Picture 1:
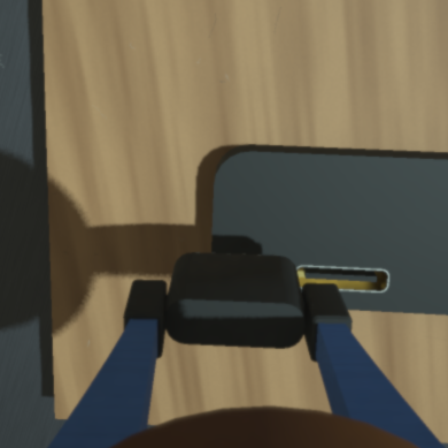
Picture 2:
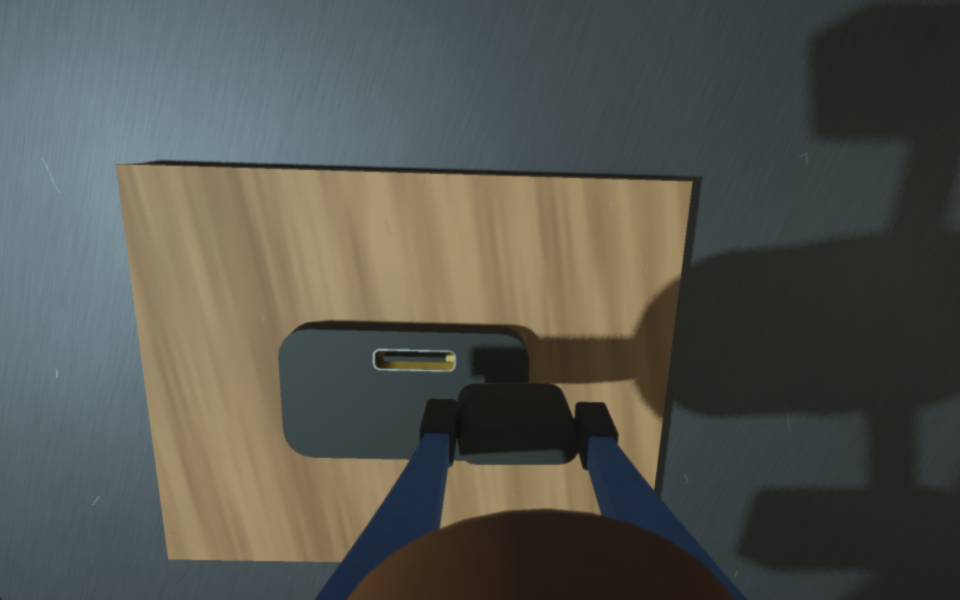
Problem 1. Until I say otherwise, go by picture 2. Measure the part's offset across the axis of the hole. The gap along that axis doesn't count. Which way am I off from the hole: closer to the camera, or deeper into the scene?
Deeper into the scene.
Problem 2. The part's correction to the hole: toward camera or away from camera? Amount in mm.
Toward camera, 5.3 mm.
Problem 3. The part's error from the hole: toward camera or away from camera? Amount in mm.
Away from camera, 5.3 mm.
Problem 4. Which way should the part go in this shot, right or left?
It should go left.
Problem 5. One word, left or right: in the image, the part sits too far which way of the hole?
right
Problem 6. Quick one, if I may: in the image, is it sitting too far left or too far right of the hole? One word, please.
right
